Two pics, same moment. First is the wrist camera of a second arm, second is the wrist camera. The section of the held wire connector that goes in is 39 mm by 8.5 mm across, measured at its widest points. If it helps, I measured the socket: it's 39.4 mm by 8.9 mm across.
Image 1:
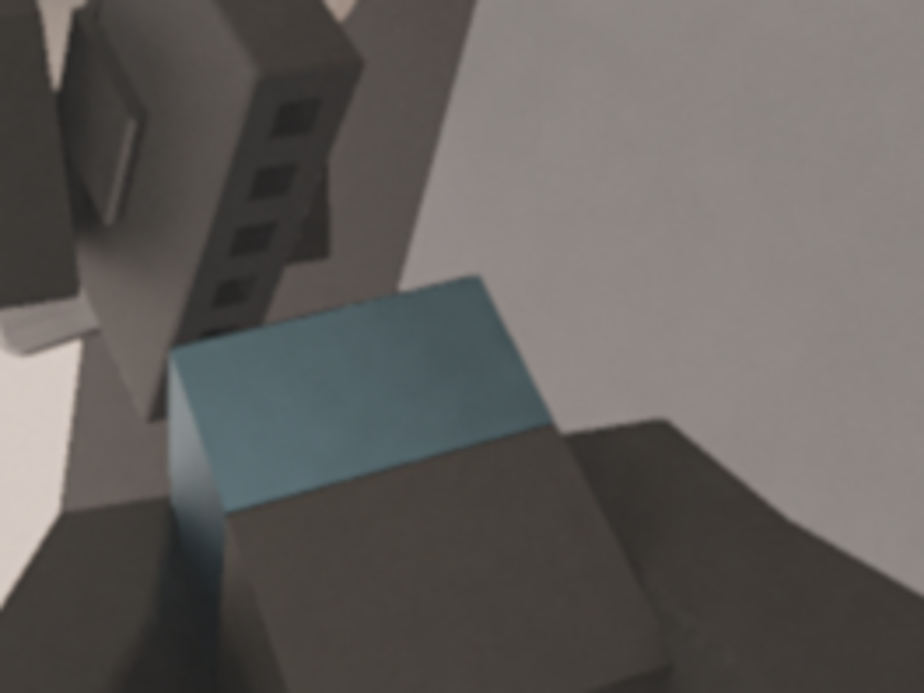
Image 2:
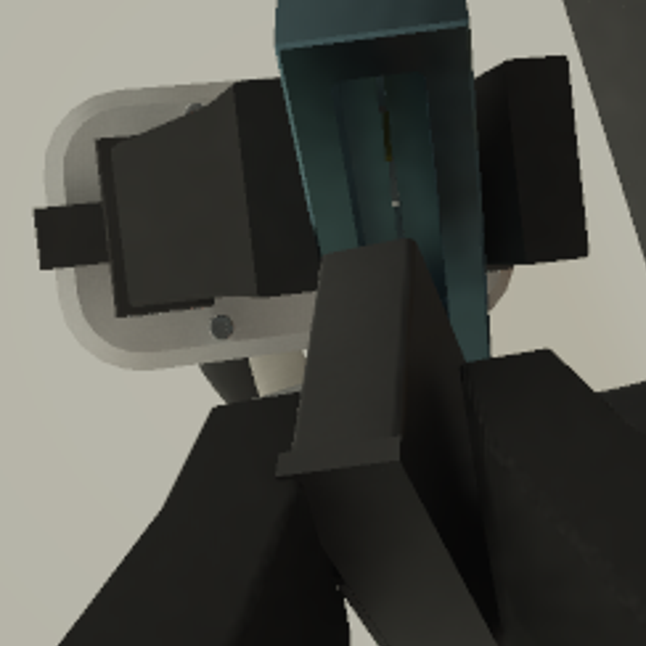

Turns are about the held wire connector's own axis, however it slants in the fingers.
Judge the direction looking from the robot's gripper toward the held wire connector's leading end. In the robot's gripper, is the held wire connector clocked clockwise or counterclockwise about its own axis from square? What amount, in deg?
12° counterclockwise

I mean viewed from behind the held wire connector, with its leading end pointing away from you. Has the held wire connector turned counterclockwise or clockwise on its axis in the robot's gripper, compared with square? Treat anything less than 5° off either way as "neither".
Counterclockwise

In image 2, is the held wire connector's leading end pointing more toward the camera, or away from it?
Away

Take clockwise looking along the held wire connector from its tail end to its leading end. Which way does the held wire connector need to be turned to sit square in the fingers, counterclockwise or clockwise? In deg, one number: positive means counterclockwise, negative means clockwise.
-12

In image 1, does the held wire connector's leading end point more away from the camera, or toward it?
Toward
